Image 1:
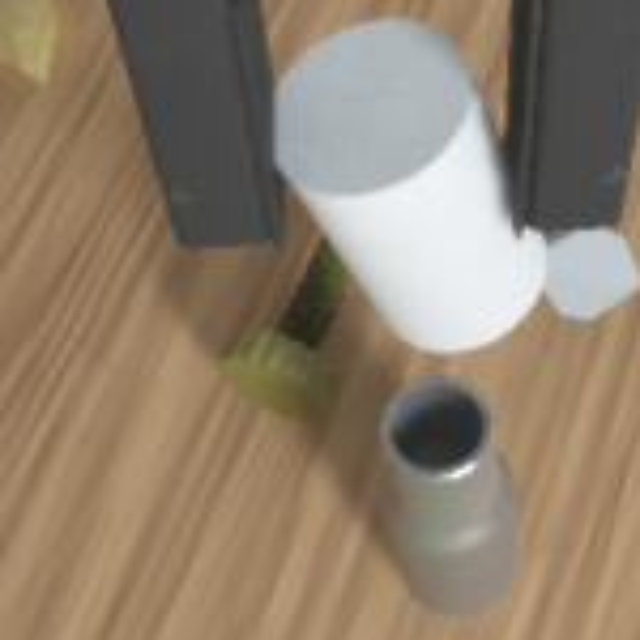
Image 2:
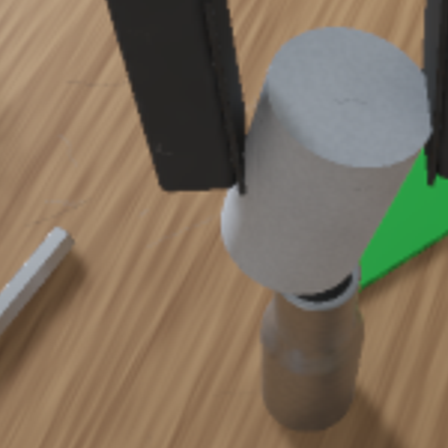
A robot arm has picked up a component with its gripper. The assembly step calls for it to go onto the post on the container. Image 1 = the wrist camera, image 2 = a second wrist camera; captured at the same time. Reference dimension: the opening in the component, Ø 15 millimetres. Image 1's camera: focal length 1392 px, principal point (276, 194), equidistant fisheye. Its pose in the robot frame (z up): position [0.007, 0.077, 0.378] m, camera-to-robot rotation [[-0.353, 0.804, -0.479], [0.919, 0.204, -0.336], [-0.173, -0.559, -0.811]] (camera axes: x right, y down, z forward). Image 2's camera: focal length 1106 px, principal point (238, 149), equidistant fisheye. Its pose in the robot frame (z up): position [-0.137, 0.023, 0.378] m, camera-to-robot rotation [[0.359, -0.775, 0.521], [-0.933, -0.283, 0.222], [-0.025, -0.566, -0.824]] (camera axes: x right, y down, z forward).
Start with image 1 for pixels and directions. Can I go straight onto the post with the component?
No. Swing the component's back end 12° right, pivoting on its lower end. Shift the component 5.0 mm left and 6.6 mm to the near side. Then slide it straight on.
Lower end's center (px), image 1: (458, 270)
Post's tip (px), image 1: (436, 426)
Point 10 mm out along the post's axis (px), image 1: (430, 390)
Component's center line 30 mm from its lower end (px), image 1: (371, 111)
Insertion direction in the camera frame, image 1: [0.17, 0.56, 0.81]
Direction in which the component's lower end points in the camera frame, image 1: [0.37, 0.53, 0.76]
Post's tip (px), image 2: (317, 270)
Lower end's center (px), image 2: (292, 230)
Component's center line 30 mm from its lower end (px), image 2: (350, 99)
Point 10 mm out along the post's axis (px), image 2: (319, 238)
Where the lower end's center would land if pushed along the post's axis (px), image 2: (289, 310)
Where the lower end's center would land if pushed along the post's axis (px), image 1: (470, 372)
